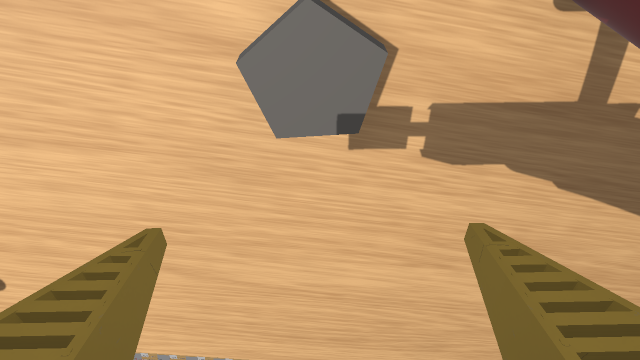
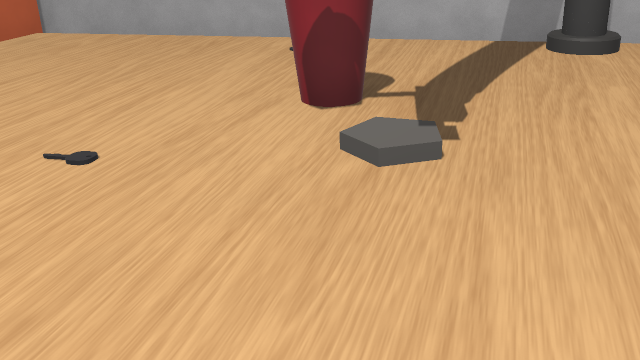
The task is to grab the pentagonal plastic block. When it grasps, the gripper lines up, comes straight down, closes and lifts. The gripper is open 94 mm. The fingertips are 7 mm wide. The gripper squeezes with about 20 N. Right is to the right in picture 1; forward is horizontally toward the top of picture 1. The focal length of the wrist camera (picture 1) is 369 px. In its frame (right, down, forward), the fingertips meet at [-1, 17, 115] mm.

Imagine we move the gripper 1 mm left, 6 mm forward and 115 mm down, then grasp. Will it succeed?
Yes.

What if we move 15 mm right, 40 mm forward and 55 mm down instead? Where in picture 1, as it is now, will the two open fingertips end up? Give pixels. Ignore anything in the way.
[226, 48] and [483, 46]

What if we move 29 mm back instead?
[185, 293] and [446, 288]

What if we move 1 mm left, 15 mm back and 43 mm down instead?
[201, 187] and [421, 184]
